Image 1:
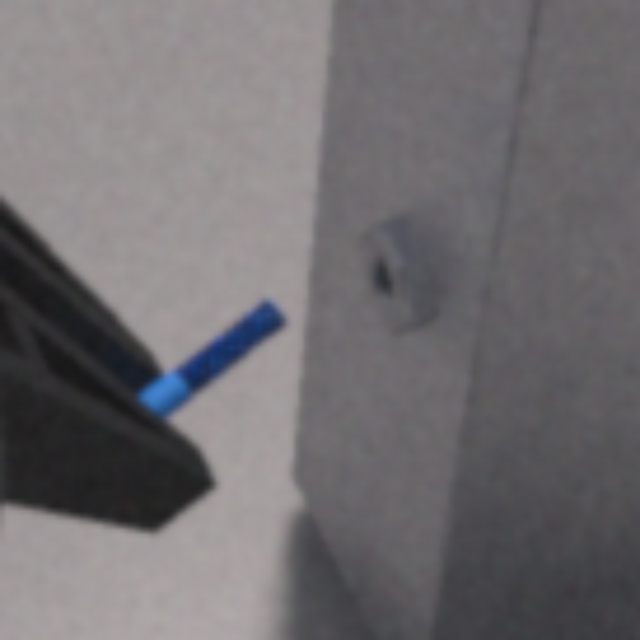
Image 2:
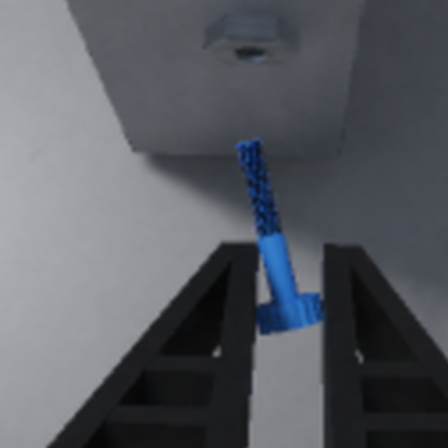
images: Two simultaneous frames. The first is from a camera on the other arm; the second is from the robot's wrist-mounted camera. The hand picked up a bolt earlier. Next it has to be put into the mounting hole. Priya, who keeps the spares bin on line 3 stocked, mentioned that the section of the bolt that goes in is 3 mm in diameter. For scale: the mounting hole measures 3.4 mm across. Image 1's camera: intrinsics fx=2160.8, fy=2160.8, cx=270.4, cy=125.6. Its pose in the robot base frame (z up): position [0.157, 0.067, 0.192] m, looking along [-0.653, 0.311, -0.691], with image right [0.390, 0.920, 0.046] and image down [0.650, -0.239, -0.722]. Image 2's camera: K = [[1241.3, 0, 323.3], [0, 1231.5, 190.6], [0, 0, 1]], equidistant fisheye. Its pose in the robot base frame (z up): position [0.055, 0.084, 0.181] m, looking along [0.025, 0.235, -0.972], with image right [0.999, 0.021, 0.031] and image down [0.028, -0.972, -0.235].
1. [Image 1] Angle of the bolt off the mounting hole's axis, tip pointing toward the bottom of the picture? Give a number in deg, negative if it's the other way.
-20.8
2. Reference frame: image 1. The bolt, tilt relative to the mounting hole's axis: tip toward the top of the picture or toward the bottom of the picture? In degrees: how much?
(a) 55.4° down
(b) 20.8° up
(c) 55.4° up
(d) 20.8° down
b
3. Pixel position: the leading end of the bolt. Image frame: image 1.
(277, 311)
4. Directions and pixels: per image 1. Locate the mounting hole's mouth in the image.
(382, 281)
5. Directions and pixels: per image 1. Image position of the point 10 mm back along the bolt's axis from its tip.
(182, 384)
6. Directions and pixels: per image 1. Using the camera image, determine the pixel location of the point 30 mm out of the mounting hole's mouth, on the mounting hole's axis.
(44, 378)
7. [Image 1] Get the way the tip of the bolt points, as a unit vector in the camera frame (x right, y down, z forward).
[0.77, -0.57, 0.28]
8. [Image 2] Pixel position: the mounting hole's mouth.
(251, 54)
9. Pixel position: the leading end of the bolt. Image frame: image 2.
(248, 141)
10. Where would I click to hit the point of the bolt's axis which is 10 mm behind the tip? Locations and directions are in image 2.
(270, 234)
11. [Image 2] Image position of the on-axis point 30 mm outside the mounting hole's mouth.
(241, 334)
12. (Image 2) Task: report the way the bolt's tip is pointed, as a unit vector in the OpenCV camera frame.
[-0.23, -0.97, -0.03]
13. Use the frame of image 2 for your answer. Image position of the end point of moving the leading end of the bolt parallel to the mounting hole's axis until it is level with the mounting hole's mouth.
(251, 54)
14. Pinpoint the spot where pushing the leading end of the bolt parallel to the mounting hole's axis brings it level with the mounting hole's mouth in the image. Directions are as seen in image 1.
(382, 281)
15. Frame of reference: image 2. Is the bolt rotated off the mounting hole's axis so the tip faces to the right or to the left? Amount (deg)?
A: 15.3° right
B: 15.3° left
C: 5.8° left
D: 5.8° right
B
